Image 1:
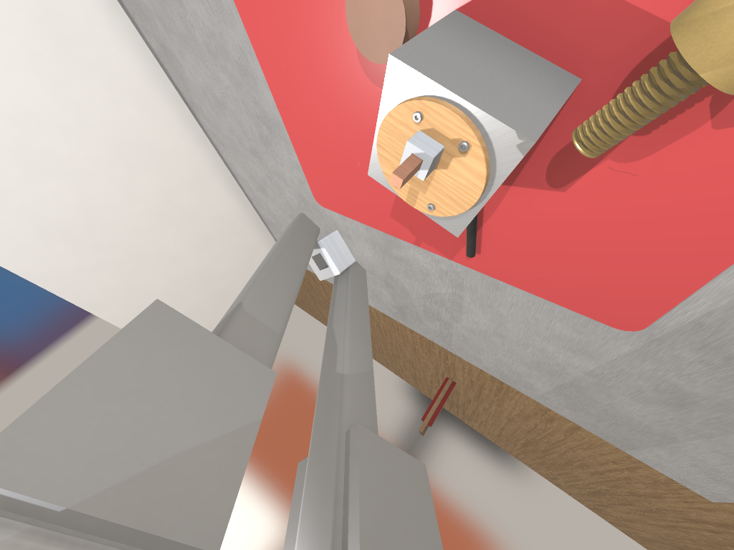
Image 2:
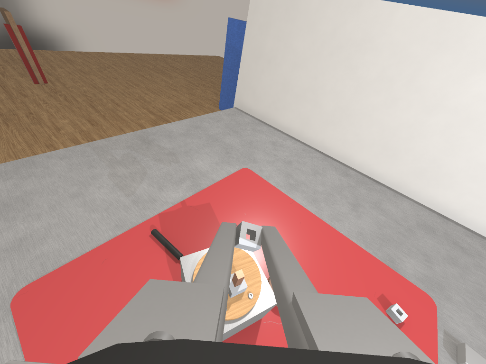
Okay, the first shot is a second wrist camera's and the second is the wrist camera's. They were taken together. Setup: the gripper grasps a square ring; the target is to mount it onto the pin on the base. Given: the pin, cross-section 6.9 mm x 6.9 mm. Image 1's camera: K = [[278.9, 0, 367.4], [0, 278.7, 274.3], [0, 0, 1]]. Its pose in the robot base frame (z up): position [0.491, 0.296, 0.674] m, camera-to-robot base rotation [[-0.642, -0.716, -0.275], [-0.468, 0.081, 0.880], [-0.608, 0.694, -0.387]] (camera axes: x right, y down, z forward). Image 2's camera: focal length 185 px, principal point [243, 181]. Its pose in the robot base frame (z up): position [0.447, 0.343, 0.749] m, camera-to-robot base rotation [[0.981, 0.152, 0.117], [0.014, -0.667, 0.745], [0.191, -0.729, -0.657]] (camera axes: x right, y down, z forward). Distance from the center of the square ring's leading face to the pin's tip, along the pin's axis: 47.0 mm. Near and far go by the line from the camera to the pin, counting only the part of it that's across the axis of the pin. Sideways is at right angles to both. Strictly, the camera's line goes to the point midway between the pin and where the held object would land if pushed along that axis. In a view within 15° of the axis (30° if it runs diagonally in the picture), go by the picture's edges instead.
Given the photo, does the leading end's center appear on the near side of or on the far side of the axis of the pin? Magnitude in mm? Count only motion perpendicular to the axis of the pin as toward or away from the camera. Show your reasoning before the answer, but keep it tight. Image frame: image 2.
Image 2: leading end at [245, 238], pin at [239, 274]
Image 1: leading end at [336, 250], pin at [396, 181]
Let g be the gap along the axis, d the offset away from image 2's camera, and s the offset to the right in image 2
s ≈ -7.1 mm
In image 2 it looks 24.0 mm out along the axis: 0.4 g + 0.92 d + 0.04 s = 24.0
In image 1 it looks 41.6 mm out along the axis: 0.77 g + 0.57 d - 0.29 s = 41.6
Solving: g = 46.9 mm, d = 6.0 mm
=> Far side, 6.0 mm
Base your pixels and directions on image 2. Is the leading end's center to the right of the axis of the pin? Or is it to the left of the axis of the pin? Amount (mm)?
Left, 7.1 mm
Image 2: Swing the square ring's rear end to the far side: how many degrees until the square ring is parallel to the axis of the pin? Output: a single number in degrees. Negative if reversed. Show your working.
Leading end at [245, 238]
10 mm back along its center line: [250, 235]
If it were straight, that would be at [247, 231]
The difference has a component of 2.1 px to the near side
At about 1.15 px/mm, that's 2.1 / 1.15 = 1.8 mm
Its rear end leans asin(1.8 / 10) = 10° that way, so its leading end points to the far side
=> 10
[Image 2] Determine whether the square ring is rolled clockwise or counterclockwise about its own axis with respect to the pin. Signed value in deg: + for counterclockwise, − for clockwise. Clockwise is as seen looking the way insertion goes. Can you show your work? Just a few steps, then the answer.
Across its leading end, its midline runs from [243, 249] to [246, 228]
Matched to the pin, that would run from [249, 249] to [241, 228]
So it's rolled about 30° clockwise
=> -30
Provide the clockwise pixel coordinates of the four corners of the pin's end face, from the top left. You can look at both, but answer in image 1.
[392, 172], [403, 180], [399, 189], [389, 182]
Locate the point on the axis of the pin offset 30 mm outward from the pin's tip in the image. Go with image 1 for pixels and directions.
[360, 216]
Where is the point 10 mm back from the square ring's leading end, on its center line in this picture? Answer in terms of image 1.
[322, 260]
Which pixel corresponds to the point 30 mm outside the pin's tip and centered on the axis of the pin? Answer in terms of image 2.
[246, 259]
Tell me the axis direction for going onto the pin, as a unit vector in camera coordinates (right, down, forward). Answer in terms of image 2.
[-0.19, 0.73, 0.66]
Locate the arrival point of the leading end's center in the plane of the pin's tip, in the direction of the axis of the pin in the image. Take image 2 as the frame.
[235, 264]
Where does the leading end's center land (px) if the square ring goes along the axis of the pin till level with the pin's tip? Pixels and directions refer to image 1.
[392, 193]
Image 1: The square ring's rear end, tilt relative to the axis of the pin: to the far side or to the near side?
Near side
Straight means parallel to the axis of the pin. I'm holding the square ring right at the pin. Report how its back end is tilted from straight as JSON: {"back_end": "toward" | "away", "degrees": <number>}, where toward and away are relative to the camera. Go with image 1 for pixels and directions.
{"back_end": "toward", "degrees": 17}
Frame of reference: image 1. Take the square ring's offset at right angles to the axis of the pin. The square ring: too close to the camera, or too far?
Too far
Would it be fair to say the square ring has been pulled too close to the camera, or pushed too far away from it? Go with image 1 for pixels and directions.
pushed
